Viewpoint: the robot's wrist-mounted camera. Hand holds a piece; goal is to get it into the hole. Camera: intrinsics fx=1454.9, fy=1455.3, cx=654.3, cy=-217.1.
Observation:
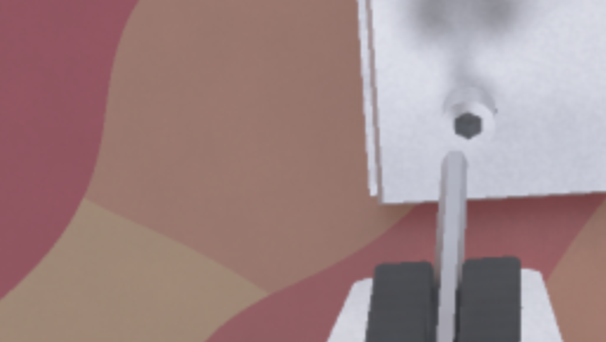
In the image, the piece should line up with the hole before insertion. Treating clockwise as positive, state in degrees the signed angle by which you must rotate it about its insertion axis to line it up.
+23°
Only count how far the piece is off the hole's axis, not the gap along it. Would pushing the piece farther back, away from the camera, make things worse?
Yes
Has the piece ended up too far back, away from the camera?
Yes
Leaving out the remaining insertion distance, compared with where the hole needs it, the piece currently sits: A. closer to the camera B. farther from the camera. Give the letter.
B
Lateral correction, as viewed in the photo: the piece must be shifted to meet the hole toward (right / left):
Right
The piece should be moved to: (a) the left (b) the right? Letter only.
b
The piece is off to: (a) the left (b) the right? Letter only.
a
